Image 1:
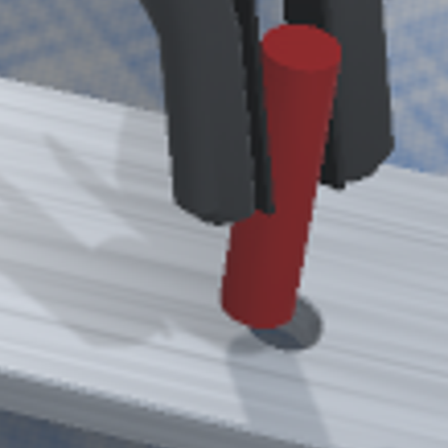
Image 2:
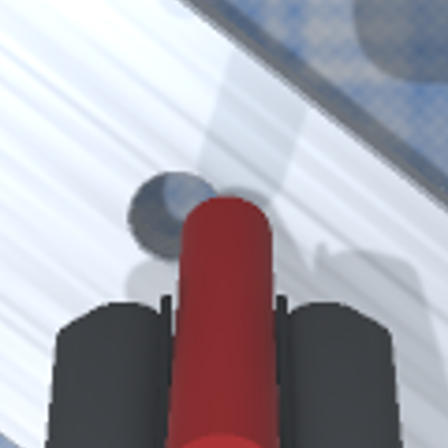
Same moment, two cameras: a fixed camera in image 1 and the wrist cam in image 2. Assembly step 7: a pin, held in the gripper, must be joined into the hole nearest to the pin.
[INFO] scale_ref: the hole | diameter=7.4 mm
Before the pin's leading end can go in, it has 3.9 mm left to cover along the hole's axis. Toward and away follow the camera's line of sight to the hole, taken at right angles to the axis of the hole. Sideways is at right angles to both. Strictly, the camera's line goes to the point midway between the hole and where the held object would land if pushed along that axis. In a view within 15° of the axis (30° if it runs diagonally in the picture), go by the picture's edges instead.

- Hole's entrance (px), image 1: (283, 319)
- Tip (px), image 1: (257, 303)
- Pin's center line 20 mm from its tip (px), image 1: (286, 137)
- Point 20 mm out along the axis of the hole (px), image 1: (331, 179)
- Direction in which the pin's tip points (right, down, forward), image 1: [-0.01, 0.85, 0.53]
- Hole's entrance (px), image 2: (176, 217)
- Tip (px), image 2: (226, 236)
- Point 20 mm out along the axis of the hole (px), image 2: (169, 314)
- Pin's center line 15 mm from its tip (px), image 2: (224, 342)
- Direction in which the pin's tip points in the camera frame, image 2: [0.01, -0.38, 0.92]
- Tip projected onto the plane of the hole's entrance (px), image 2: (226, 219)
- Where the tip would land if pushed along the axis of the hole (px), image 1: (248, 330)
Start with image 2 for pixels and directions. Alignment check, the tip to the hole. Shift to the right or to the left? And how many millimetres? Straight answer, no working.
Left, 4 mm
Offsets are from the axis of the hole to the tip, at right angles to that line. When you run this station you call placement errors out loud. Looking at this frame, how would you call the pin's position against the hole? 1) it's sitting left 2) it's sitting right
2
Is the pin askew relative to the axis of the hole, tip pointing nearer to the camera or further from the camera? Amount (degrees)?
Nearer, 10°
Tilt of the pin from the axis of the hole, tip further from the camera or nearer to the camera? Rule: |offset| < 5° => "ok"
Nearer
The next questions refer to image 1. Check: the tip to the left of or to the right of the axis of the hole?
Left
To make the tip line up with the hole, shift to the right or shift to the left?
Right
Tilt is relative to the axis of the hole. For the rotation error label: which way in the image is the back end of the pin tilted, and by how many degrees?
Left, 7°
